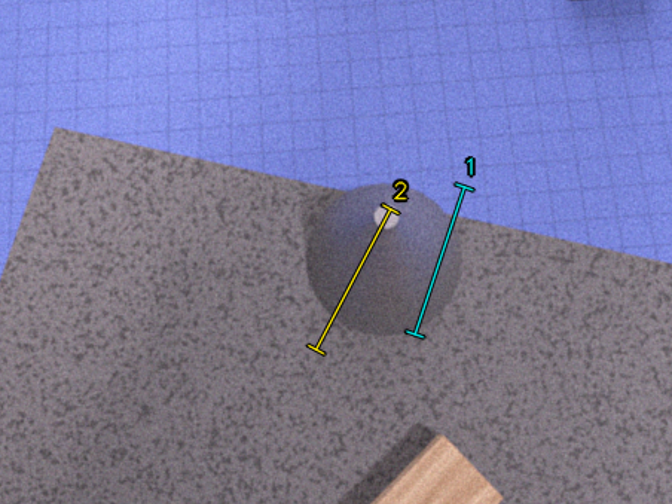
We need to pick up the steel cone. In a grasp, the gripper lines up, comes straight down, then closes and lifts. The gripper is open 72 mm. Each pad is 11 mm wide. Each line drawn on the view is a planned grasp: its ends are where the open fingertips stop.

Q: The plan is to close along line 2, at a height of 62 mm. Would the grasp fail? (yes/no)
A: yes
